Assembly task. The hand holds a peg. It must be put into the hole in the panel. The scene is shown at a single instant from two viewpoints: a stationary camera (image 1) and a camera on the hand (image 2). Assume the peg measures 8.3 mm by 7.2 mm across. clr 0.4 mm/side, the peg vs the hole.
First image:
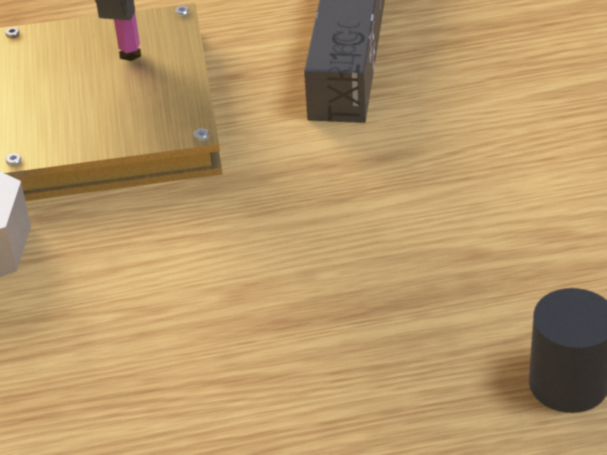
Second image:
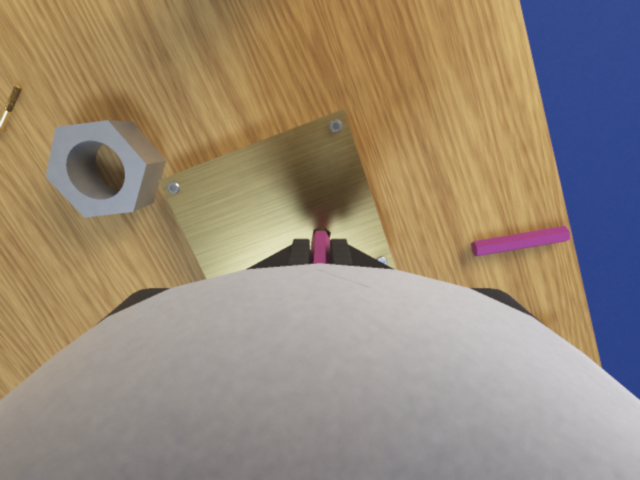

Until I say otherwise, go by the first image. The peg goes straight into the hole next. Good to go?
No. Turn the peg 20.1° counterclockwise, as seen from its tail end. Then guide it straight in.
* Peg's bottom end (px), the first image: (129, 46)
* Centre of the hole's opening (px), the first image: (130, 53)
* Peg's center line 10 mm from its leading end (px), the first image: (125, 24)
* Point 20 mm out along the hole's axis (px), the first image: (123, 9)
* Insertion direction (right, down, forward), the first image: [0.05, 0.74, 0.68]
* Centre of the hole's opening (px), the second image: (321, 235)
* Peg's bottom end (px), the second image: (320, 238)
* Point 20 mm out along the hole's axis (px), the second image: (321, 249)
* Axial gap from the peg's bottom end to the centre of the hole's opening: 0.3 cm
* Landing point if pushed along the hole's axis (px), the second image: (320, 236)
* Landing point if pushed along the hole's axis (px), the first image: (130, 54)
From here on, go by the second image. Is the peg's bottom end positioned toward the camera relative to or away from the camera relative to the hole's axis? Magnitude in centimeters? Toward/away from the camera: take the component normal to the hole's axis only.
0.0 cm
